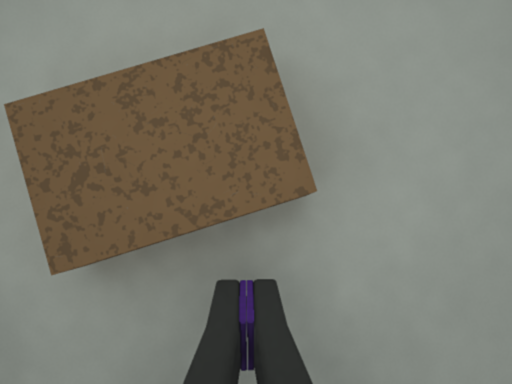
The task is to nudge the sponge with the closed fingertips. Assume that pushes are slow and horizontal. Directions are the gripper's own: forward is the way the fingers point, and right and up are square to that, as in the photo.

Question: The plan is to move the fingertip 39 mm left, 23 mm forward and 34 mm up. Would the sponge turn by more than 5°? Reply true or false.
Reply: true
